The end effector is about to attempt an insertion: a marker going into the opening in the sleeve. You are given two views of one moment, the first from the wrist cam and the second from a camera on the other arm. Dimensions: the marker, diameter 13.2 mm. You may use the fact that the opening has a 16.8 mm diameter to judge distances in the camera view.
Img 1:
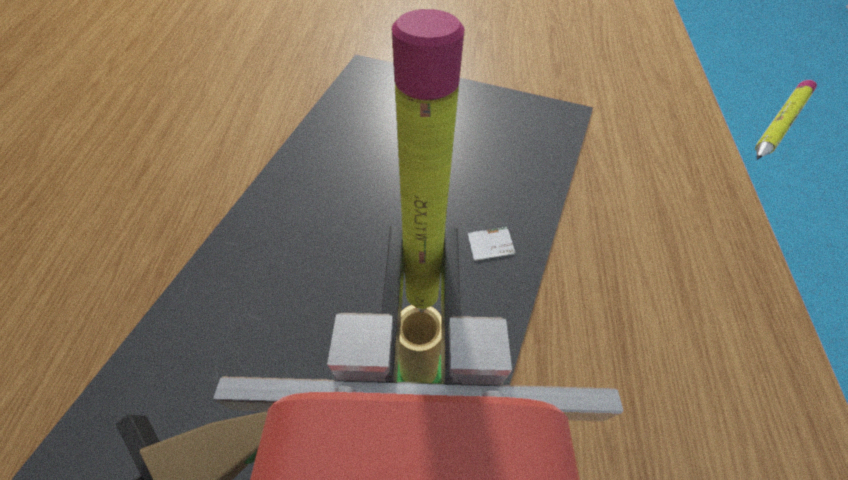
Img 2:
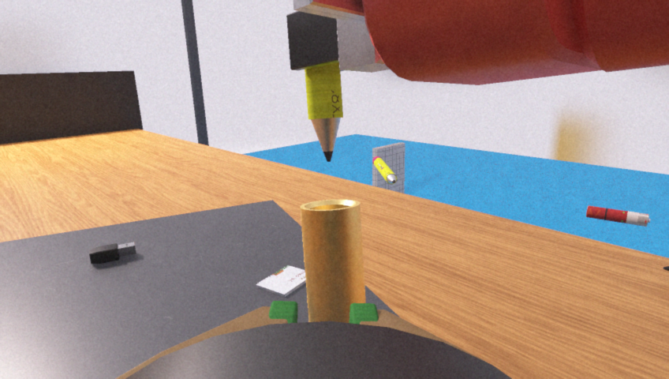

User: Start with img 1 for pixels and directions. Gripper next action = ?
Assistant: It's lined up and straight, so slide it straight in.
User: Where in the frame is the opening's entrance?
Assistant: (419, 326)
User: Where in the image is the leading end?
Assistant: (421, 311)
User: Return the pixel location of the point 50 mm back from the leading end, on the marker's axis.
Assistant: (423, 245)
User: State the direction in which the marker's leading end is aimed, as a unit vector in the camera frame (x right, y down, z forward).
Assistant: [-0.01, 0.59, 0.81]
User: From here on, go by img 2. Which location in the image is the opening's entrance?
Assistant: (330, 204)
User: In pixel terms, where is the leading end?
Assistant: (328, 161)
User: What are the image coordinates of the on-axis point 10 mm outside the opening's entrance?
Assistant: (328, 178)
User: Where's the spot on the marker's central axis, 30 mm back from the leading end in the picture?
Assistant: (323, 81)
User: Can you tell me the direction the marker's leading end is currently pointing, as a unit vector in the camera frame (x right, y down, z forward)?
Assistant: [0.07, 0.99, 0.14]
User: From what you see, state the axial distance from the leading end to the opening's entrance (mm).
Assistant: 16.5 mm
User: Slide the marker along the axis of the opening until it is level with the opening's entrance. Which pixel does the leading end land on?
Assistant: (331, 204)
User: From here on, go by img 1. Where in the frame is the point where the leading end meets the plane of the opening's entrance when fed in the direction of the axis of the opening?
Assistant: (421, 326)
